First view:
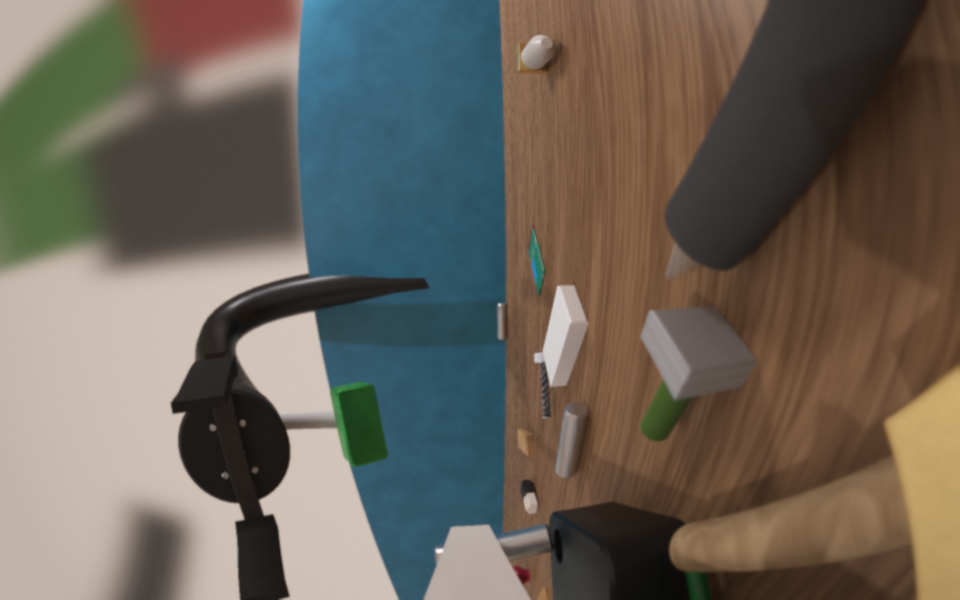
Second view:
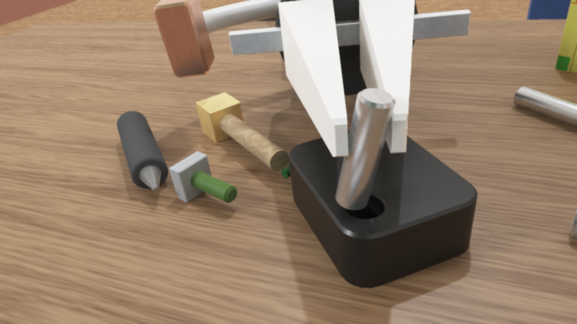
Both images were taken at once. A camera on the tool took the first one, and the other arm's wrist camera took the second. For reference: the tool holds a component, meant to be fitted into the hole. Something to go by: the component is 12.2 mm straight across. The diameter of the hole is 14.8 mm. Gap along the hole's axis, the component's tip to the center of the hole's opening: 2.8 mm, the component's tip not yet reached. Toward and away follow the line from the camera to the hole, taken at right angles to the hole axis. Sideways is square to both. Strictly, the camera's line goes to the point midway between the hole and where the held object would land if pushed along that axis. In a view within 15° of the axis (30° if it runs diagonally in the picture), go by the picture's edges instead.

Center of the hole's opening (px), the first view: (557, 545)
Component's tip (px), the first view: (551, 536)
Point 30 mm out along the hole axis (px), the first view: (480, 554)
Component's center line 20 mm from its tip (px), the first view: (500, 548)
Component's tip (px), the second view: (350, 200)
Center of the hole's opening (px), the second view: (364, 205)
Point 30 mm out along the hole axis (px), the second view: (364, 137)
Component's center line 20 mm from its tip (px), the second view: (361, 158)
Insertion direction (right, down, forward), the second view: [0.10, 0.84, 0.53]
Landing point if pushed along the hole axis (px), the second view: (351, 206)
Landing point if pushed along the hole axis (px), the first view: (558, 535)
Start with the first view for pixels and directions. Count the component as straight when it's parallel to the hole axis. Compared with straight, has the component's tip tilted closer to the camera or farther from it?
Closer to the camera.
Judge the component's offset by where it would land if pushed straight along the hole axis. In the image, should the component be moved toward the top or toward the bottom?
Bottom
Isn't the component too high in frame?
Yes
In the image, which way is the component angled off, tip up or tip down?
Tip up
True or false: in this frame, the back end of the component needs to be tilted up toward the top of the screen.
True
